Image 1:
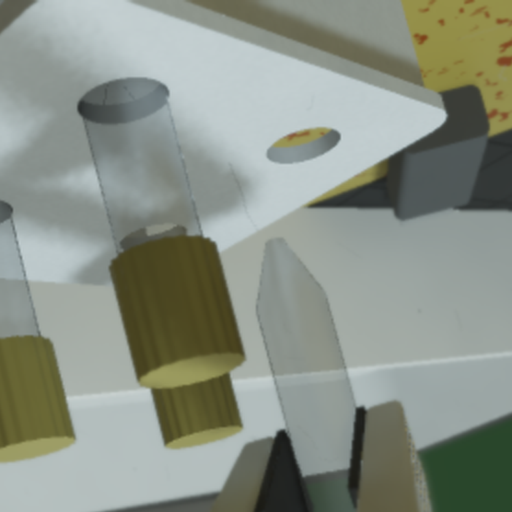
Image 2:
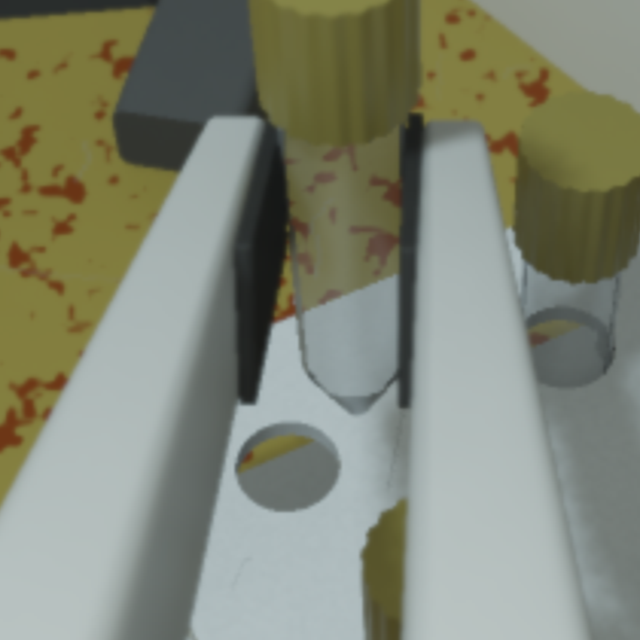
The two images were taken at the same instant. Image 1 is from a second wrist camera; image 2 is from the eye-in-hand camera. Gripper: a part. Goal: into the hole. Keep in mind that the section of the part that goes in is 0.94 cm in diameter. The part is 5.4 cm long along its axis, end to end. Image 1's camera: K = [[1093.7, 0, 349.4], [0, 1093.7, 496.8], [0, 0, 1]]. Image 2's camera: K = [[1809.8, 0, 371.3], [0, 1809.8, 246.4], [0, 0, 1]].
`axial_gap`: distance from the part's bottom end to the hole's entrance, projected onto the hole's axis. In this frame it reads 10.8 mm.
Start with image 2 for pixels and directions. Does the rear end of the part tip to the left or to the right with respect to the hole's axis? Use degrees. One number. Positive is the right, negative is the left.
0

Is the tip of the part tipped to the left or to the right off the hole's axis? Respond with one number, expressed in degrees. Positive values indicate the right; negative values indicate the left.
0

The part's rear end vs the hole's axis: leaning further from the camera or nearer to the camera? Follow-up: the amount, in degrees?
nearer, 1 deg
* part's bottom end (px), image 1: (274, 240)
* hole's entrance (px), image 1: (303, 146)
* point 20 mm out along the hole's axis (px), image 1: (342, 292)
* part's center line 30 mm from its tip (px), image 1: (333, 463)
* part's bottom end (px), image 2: (357, 404)
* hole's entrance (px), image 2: (287, 466)
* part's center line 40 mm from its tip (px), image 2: (340, 102)
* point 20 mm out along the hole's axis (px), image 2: (275, 342)
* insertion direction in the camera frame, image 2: [0.02, 0.63, 0.78]
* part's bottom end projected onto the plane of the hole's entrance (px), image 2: (359, 469)
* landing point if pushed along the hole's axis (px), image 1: (253, 162)

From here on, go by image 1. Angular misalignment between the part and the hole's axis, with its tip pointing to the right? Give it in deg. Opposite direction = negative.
0
